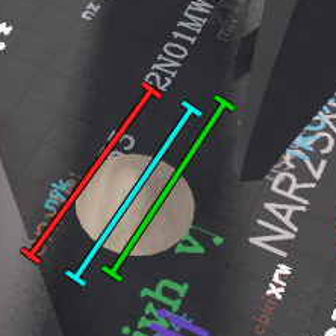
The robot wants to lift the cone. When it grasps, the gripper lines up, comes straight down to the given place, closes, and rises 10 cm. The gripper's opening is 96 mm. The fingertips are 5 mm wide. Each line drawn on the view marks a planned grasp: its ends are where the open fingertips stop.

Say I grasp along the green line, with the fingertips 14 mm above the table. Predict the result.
A finger catches its edge, and pushes it aside.
